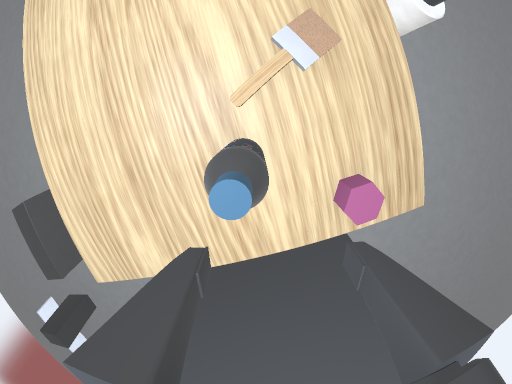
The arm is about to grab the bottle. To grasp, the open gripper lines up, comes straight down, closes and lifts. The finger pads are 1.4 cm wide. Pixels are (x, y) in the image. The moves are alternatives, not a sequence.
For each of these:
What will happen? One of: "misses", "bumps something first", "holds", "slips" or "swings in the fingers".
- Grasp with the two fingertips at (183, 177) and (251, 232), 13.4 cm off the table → slips
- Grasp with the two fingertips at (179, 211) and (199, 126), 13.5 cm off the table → misses
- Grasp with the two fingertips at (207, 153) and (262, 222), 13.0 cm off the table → holds
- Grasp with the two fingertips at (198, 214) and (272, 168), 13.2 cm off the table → holds
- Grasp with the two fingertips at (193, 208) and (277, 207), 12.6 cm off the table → slips
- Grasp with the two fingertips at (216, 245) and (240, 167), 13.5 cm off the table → holds
